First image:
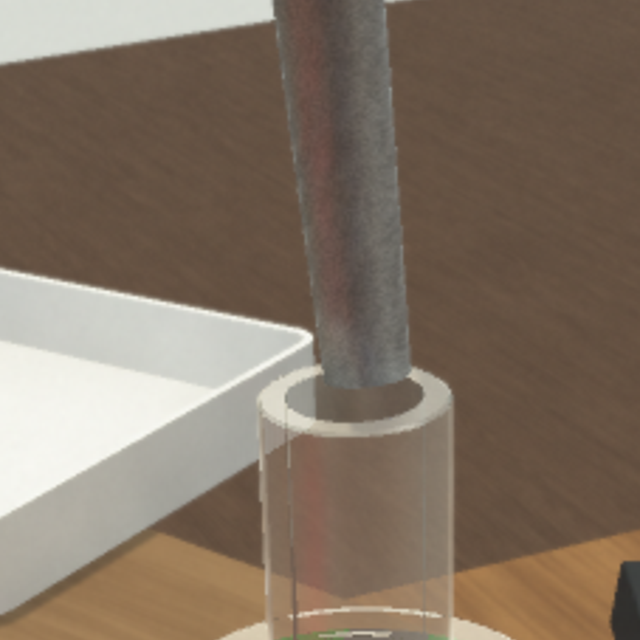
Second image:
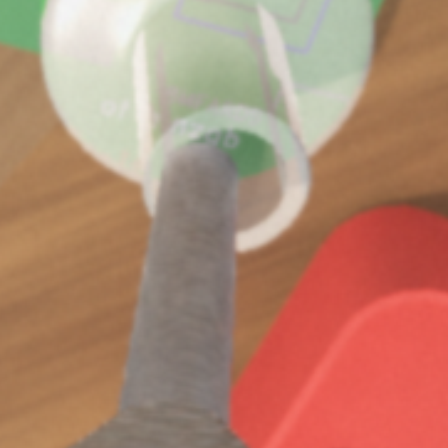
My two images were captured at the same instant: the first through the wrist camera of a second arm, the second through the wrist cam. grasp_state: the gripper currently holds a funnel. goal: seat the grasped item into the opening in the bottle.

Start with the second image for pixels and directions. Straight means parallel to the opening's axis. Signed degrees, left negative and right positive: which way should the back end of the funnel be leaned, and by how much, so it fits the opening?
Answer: +7°
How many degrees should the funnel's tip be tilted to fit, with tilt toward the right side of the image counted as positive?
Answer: -7°
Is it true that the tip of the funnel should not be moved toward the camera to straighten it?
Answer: Yes
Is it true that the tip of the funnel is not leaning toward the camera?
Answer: No
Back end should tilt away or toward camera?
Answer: toward
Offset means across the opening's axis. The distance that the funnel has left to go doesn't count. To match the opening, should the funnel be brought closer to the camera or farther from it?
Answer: Farther
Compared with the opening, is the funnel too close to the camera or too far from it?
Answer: Too close
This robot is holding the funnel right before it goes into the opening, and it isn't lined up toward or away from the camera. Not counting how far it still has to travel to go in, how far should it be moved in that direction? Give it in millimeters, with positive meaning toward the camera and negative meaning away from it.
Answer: -2.1 mm
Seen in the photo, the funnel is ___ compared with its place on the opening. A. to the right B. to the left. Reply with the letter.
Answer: B
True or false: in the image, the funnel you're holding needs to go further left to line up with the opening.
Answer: False
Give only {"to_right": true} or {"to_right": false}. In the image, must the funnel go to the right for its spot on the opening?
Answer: {"to_right": true}
